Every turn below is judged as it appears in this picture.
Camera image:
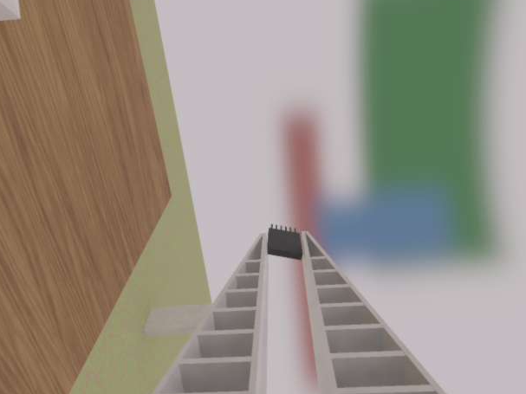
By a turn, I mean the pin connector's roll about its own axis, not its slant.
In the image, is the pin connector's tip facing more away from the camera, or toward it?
away

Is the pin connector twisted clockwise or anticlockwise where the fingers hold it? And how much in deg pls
clockwise, 14.6°

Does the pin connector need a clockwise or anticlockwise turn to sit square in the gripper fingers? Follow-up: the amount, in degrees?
anticlockwise, 14.6°
